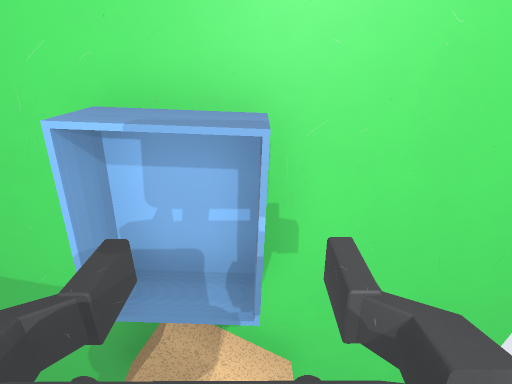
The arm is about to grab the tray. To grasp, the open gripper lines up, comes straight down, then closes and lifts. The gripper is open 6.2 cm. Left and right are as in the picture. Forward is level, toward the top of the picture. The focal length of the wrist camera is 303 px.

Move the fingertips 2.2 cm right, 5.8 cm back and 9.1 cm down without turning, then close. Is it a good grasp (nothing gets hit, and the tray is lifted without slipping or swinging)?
Yes.

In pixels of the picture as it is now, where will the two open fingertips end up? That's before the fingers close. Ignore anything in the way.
(230, 251) and (322, 250)

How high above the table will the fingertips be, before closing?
4.2 cm

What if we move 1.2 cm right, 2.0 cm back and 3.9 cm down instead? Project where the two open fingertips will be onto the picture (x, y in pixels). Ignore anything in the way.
(196, 247) and (329, 246)
